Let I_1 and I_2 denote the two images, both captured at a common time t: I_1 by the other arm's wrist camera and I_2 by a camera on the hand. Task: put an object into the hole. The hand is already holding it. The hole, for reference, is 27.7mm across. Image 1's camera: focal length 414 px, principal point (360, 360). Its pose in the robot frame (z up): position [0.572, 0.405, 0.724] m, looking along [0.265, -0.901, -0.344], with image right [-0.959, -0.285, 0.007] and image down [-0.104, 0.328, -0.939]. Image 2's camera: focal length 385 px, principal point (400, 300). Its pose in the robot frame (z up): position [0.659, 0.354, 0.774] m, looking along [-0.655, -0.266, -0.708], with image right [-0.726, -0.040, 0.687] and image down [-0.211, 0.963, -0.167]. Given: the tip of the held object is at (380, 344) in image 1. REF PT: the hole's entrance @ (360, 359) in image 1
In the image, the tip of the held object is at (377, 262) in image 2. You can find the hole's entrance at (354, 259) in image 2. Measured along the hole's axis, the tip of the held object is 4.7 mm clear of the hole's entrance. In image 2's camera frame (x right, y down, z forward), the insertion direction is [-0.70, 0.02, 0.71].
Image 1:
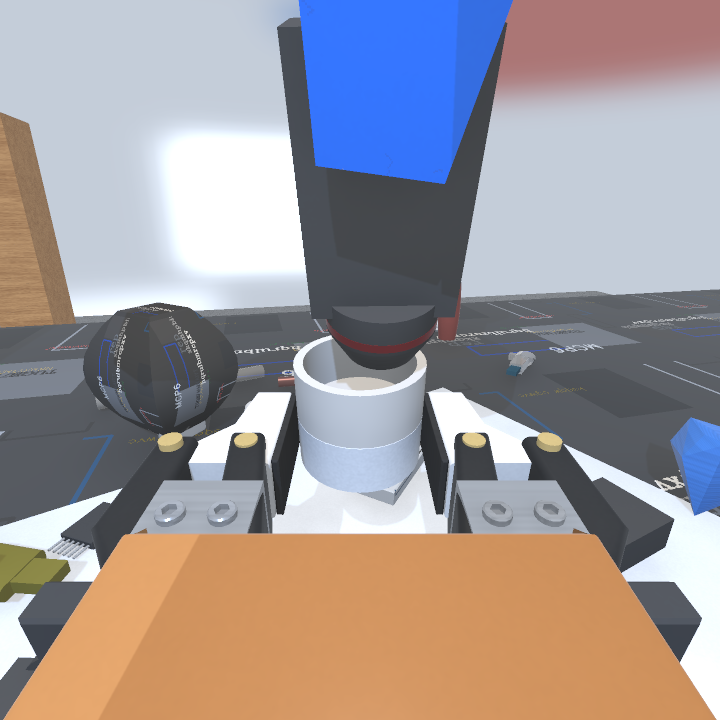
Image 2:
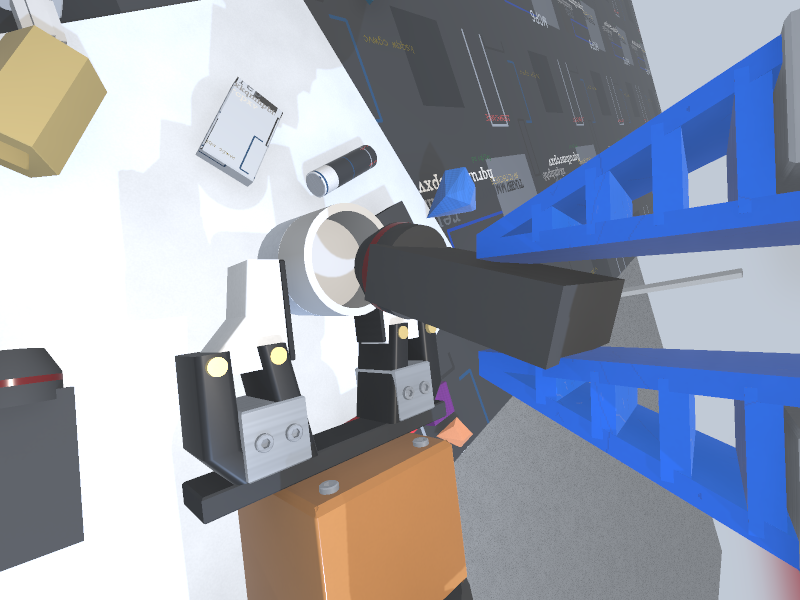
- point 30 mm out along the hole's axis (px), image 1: (360, 233)
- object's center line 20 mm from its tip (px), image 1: (382, 270)
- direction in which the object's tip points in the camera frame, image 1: [0.01, 0.73, 0.69]
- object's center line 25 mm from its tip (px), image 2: (444, 280)
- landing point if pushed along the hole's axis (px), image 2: (367, 264)
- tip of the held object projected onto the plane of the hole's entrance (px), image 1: (380, 362)
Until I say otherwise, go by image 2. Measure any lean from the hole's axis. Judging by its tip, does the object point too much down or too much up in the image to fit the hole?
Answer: up
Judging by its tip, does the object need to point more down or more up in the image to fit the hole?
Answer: down
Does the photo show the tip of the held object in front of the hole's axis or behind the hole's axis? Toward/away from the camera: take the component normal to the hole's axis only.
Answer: behind
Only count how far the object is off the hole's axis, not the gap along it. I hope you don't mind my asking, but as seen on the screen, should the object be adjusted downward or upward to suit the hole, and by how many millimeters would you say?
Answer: Upward, 2 mm
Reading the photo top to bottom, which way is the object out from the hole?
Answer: Toward the bottom
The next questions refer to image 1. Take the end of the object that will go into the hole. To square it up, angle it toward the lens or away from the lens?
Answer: Toward the lens
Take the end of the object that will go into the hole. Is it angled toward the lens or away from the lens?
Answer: Away from the lens
